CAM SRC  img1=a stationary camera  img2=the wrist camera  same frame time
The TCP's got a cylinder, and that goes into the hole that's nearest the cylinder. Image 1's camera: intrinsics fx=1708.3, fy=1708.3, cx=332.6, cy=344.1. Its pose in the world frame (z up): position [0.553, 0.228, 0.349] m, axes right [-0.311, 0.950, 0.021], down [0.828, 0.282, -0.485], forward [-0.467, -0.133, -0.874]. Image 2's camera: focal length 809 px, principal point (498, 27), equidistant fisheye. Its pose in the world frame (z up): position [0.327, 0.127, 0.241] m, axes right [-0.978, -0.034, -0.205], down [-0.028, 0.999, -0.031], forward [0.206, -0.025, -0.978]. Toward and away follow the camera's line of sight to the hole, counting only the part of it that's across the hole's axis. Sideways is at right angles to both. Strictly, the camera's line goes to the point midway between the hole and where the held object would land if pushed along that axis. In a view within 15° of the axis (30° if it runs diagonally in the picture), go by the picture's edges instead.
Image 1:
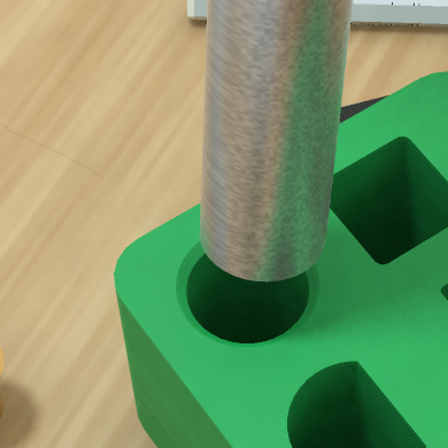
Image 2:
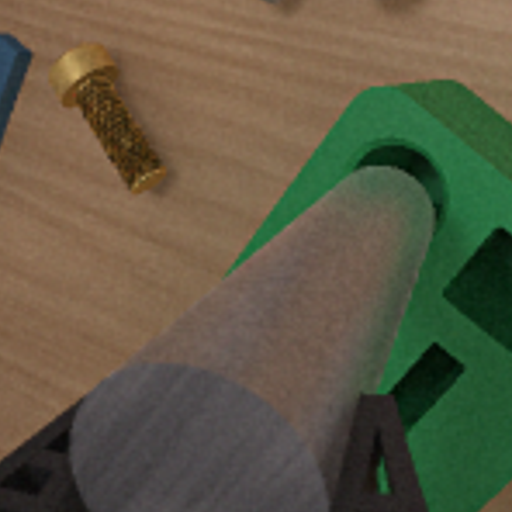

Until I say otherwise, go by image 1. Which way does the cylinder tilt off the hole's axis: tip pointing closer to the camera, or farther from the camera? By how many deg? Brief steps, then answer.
If it were straight, the cylinder would be seen about 33° from end-on
It's seen about 44° from end-on
Its tail end leans 44 - 33 = 11° farther from the camera, so its tip points closer to the camera
Answer: closer, 11°
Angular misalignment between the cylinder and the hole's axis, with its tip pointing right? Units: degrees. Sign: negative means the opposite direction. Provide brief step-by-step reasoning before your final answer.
Tip at (262, 235)
50 mm back along its center line: (277, 29)
If it were straight, that would be at (258, 71)
The difference has a component of 21.4 px right
At about 5.98 px/mm, that's 21.4 / 5.98 = 3.6 mm
Its tail end leans asin(3.6 / 50) = 4° that way, so its tip points left
Answer: -4
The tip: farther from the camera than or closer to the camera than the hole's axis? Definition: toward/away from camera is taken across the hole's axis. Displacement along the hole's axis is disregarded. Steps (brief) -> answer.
Image 1: tip at (262, 235), hole at (247, 284)
Image 2: tip at (380, 218), hole at (392, 195)
Let g be the gap along the axis, d the offset away from image 1's camera, and s the offset to the right in image 1
s ≈ 3.3 mm
In image 1 it looks 9.4 mm out along the axis: 0.52 g + 0.86 d - 0.01 s = 9.4
In image 2 it looks 4.7 mm out along the axis: 0.37 g - 0.92 d + 0.14 s = 4.7
Solving: g = 15.5 mm, d = 1.6 mm
Answer: farther
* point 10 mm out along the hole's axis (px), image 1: (246, 258)
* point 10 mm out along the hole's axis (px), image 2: (378, 202)
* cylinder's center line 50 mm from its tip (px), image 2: (337, 280)
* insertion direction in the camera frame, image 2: [0.20, 0.03, 0.98]
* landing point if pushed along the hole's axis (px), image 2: (402, 206)
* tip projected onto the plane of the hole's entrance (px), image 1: (263, 277)
